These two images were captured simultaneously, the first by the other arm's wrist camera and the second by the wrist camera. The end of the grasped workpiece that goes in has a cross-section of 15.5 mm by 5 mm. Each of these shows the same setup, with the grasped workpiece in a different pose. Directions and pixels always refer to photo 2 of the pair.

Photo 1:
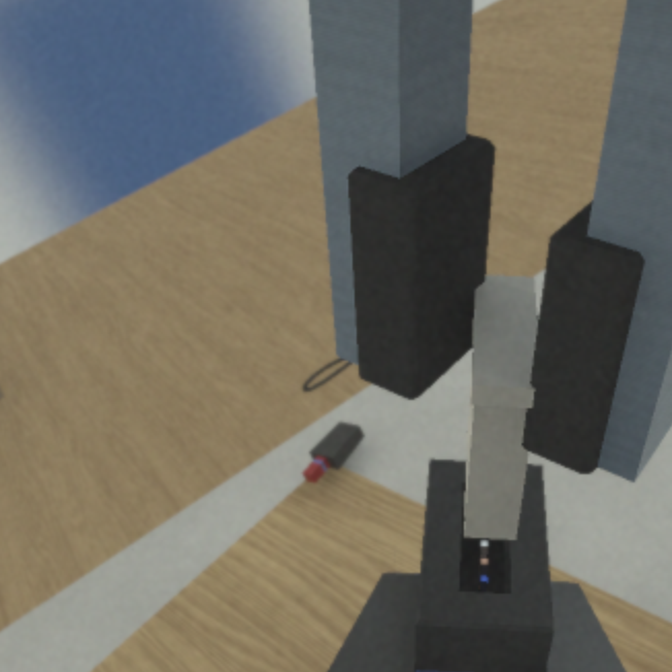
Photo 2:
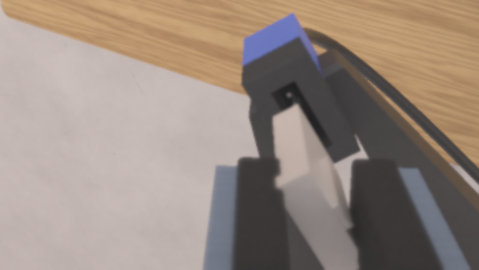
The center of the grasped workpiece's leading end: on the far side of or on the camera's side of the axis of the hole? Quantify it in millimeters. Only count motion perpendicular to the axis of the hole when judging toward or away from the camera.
0.0 mm

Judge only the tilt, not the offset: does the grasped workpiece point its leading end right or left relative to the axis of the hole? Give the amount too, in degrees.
0 degrees

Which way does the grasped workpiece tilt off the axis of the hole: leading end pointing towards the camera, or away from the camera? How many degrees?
0 degrees

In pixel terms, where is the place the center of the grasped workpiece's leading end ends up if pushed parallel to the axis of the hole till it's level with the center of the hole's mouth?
(301, 119)

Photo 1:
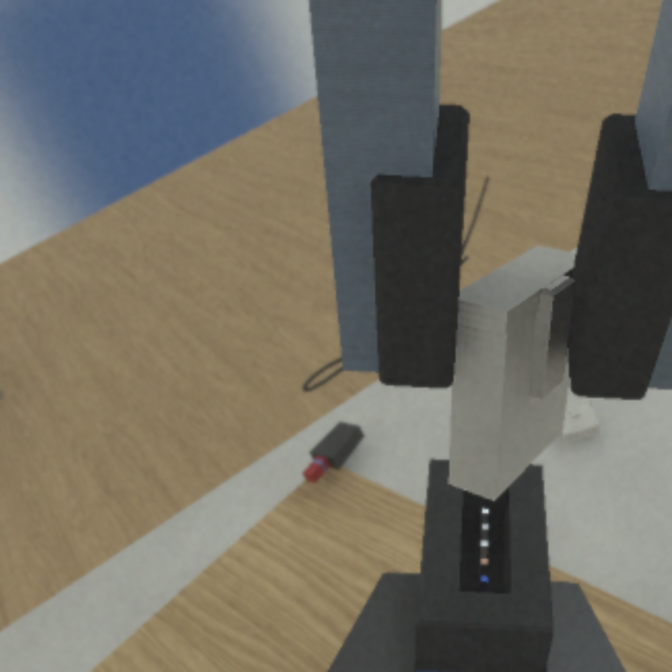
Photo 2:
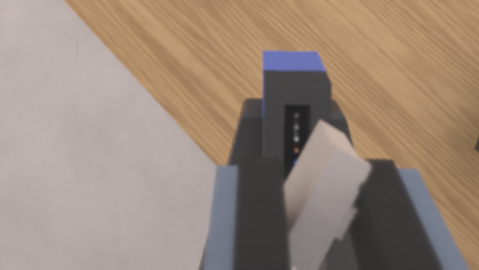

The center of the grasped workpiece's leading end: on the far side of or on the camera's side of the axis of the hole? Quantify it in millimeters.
0.8 mm to the camera's side

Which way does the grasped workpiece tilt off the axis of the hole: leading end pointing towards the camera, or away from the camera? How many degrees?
11 degrees away

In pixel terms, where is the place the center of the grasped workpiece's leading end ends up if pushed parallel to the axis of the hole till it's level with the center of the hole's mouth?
(305, 137)

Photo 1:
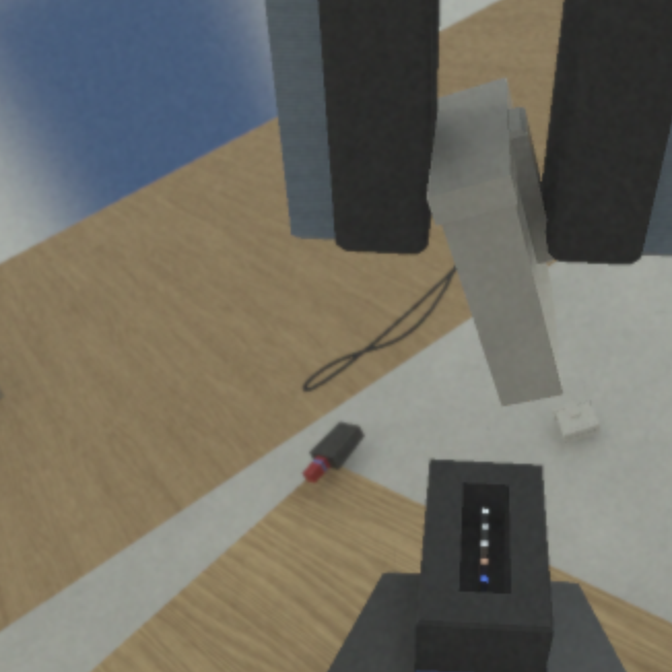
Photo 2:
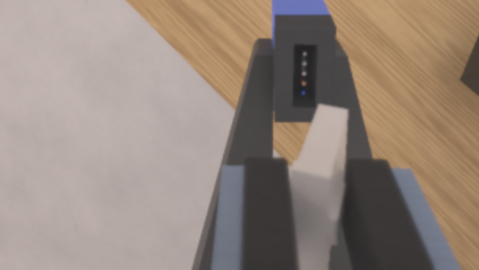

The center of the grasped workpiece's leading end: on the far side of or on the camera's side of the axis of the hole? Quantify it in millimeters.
0.9 mm to the far side

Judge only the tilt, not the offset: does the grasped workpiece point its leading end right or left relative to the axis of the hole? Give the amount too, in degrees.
19 degrees right

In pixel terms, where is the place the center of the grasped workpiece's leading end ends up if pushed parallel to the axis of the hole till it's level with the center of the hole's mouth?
(313, 78)

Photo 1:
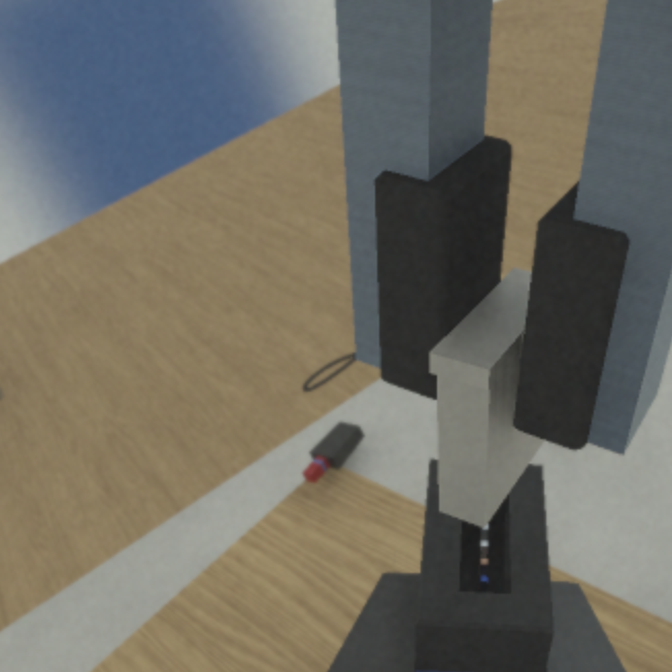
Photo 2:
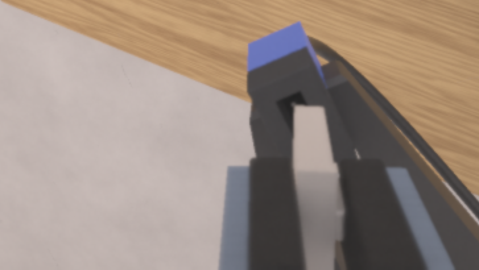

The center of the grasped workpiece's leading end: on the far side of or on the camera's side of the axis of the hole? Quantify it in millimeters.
1.7 mm to the camera's side

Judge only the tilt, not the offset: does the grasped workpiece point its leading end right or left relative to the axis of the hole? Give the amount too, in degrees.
3 degrees right

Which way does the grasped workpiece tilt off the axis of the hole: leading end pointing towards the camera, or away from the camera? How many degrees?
2 degrees away

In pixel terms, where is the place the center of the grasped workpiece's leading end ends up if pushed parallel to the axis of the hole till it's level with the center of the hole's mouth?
(303, 121)

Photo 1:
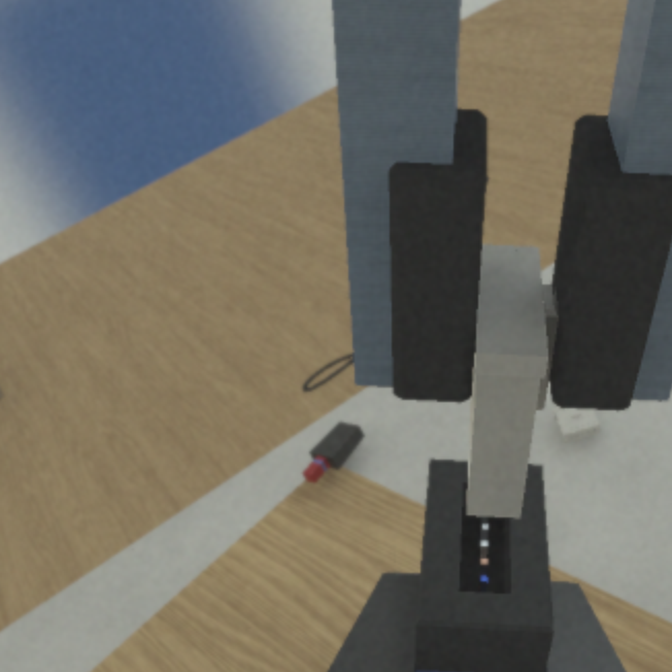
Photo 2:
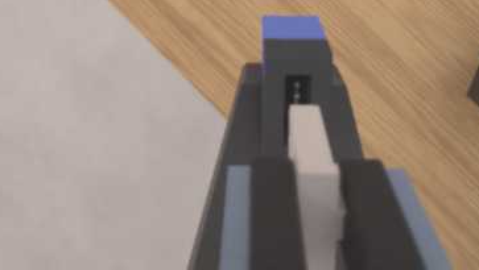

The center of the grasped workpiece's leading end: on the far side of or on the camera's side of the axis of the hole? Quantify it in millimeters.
0.0 mm

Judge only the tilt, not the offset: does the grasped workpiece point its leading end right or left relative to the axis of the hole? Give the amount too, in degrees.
0 degrees

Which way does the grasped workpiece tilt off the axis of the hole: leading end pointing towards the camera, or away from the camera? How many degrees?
0 degrees

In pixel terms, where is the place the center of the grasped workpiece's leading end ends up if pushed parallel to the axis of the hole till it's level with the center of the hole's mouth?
(297, 111)
